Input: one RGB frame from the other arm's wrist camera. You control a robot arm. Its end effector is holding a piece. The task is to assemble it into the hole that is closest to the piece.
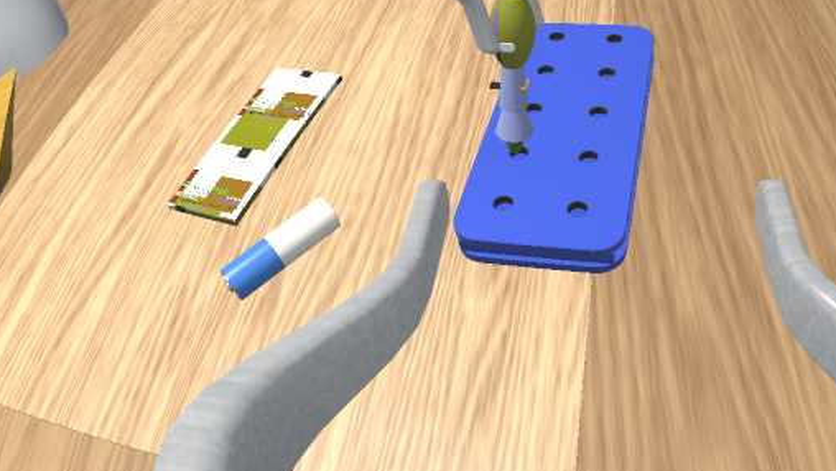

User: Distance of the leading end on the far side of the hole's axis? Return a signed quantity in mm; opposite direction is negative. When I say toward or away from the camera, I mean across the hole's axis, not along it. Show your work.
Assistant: Leading end at (515, 151), hole at (518, 152)
Gap along the axis ≈ 5.0 mm
Pushed straight in, it lands at (516, 160)
Its miss has a component of 7.0 px nearer to the camera
Scale that way ≈ 1.75 px/mm
Offset = 7.0 / 1.75 = 4.0 mm
So: -4.0

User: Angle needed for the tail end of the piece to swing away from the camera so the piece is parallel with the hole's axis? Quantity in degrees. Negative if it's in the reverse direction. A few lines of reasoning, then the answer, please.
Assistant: Leading end at (515, 151)
50 mm back along its center line: (512, 36)
If it were straight, that would be at (496, 43)
The difference has a component of 5.7 px further from the camera
At about 1.61 px/mm, that's 5.7 / 1.61 = 3.5 mm
Its tail end leans asin(3.5 / 50) = 4° that way, so its leading end points nearer to the camera
So: -4
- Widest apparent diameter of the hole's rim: 18 px
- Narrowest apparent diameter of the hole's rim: 12 px
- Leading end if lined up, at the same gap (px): (517, 143)
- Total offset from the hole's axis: 4.2 mm
